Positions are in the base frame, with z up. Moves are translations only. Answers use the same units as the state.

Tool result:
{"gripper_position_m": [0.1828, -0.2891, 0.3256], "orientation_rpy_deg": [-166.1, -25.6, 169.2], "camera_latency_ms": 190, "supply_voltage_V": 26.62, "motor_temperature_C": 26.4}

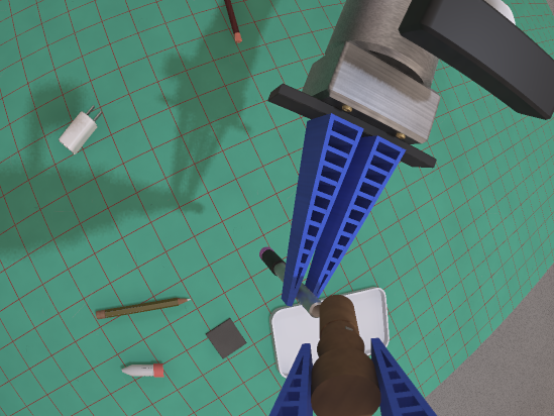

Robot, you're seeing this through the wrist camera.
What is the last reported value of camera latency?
190 ms
